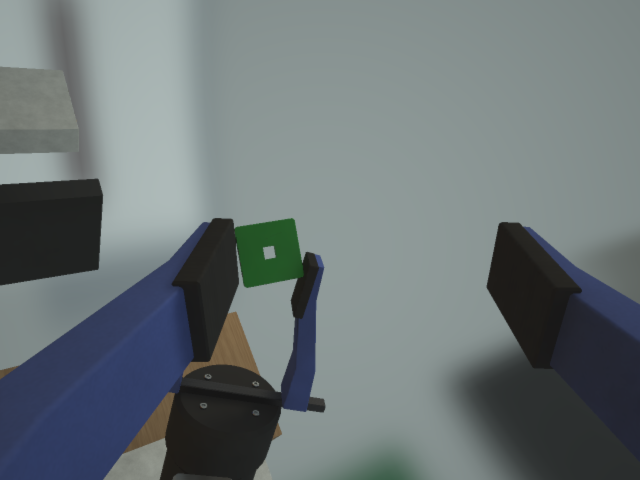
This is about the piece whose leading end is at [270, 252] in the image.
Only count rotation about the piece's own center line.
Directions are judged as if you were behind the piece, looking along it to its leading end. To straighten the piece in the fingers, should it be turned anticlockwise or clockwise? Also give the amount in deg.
23 degrees anticlockwise
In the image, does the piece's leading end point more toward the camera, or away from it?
Toward
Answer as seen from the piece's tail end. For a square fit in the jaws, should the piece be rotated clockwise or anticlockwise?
Anticlockwise
